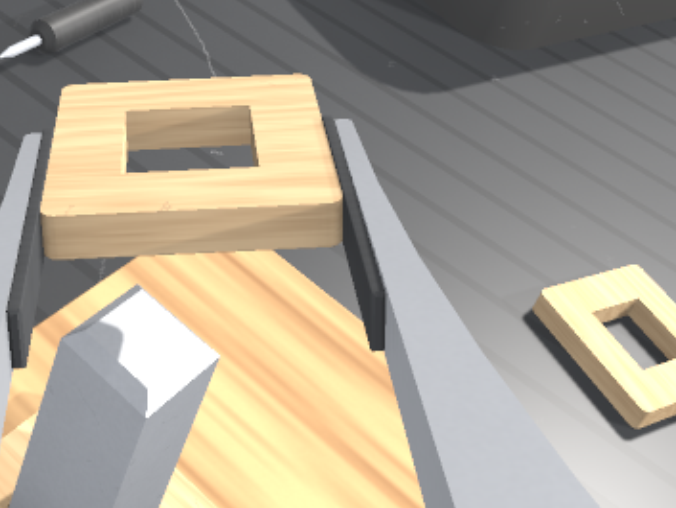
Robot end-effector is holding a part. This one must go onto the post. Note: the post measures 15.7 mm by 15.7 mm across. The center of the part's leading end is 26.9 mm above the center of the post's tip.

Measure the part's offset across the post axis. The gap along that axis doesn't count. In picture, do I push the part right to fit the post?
Yes
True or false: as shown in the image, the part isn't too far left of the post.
False
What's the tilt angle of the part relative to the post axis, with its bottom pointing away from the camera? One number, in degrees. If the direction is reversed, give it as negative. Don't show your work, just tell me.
-9
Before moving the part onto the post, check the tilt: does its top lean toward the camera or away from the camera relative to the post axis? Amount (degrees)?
9 degrees away
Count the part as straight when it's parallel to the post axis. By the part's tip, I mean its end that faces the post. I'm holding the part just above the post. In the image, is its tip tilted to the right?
Yes
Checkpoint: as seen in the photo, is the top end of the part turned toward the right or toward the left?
left
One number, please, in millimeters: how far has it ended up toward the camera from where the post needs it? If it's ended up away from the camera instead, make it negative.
-1.6 mm
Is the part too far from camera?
Yes
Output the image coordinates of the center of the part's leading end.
(190, 178)
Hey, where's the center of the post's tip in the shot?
(145, 337)
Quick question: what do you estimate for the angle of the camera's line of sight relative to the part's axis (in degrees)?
60
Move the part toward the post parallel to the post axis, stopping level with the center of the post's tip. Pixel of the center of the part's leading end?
(139, 325)
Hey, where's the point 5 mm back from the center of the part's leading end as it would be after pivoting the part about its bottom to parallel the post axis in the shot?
(201, 148)
